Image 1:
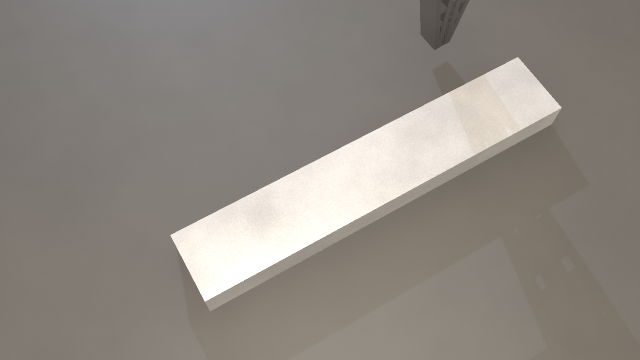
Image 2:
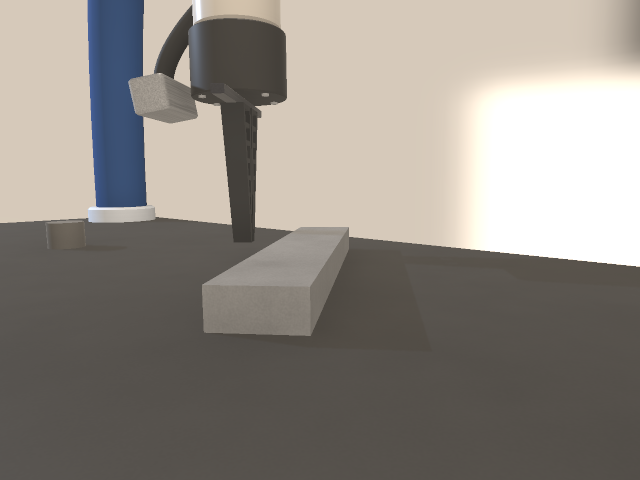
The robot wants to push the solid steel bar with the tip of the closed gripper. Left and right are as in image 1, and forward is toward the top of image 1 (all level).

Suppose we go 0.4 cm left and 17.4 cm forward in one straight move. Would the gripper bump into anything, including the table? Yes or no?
No
